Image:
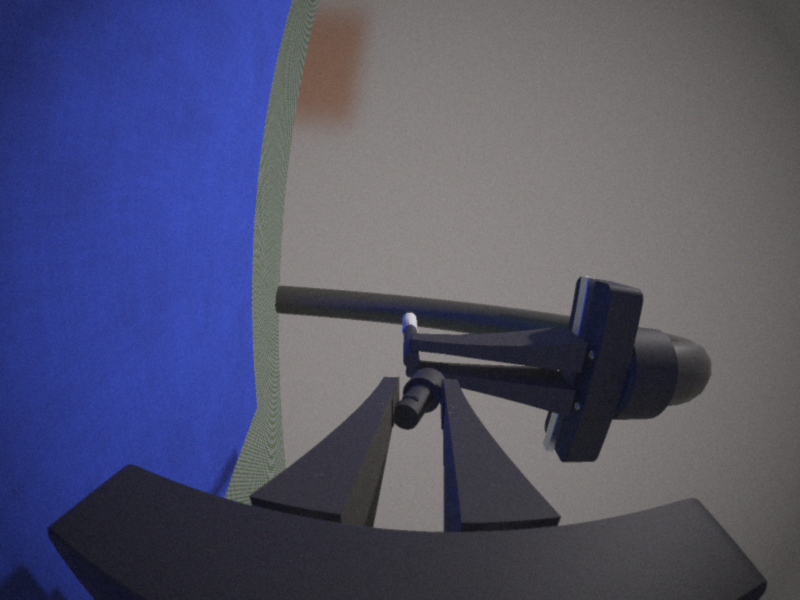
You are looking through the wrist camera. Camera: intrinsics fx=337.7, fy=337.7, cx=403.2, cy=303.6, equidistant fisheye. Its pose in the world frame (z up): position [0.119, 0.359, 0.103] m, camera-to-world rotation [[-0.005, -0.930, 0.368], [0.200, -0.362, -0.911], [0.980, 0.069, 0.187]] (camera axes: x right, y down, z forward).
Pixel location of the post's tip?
[411, 360]
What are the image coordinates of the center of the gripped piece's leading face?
[429, 384]
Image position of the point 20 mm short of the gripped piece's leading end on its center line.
[417, 400]
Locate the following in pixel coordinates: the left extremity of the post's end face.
[403, 361]
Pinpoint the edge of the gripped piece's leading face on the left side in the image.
[412, 384]
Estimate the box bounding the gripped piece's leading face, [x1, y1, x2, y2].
[412, 367, 447, 401]
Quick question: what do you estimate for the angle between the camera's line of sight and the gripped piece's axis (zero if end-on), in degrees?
27.8
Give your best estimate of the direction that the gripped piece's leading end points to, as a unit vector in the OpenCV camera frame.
[0.35, -0.16, 0.93]
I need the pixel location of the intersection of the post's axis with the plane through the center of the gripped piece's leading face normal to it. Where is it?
[412, 380]
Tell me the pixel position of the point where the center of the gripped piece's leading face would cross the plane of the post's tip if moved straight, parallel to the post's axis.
[426, 364]
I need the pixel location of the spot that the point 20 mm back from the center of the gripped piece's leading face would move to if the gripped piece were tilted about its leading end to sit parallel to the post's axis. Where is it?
[432, 402]
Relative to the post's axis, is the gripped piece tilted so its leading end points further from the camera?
yes
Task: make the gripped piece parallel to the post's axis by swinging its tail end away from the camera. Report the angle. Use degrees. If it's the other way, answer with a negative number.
+3.5
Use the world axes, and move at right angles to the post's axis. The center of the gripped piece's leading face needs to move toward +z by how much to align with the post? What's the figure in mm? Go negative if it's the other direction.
-8.9
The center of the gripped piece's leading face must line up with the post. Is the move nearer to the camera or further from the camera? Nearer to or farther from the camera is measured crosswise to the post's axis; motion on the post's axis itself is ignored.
nearer
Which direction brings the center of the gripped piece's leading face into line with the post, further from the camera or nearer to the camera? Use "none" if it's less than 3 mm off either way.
nearer
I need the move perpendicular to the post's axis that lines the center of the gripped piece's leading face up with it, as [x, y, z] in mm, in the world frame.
[2.3, -0.4, -8.9]
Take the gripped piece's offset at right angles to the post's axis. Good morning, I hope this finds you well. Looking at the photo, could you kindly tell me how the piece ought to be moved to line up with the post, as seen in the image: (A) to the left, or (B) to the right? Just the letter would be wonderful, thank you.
A
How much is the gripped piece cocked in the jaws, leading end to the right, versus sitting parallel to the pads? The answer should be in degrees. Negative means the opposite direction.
+15.4
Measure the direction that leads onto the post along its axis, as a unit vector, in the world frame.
[0.54, -0.83, 0.18]
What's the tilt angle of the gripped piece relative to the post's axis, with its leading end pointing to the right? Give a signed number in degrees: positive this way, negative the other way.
+19.7
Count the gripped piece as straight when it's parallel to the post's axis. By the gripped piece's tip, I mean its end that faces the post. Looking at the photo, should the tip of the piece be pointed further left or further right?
It should be pointed further left.
